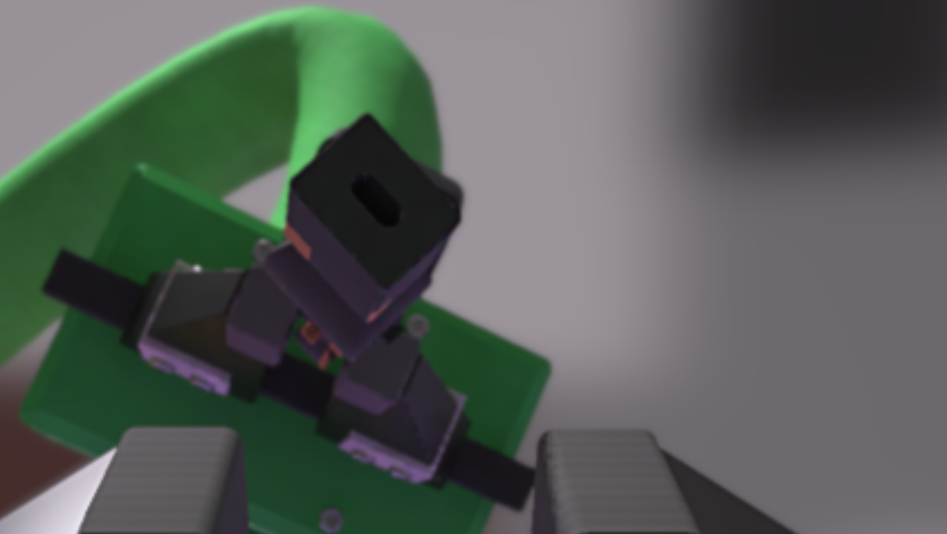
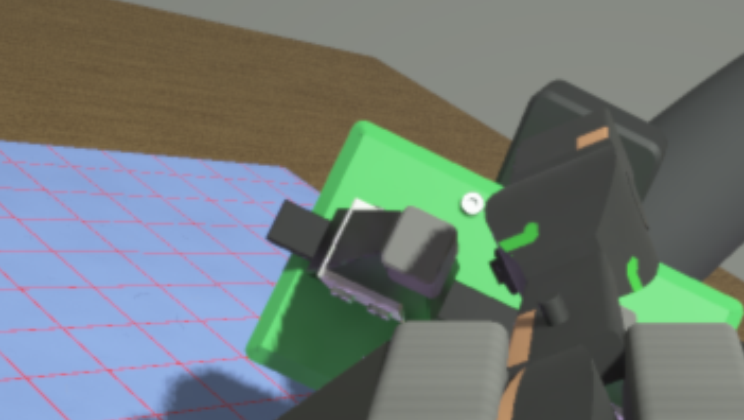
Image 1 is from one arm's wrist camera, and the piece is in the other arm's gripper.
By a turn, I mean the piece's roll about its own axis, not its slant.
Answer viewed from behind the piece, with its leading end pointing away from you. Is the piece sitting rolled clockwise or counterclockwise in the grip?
Counterclockwise
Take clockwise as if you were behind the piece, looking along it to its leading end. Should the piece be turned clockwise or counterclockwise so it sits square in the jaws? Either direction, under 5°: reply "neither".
Clockwise
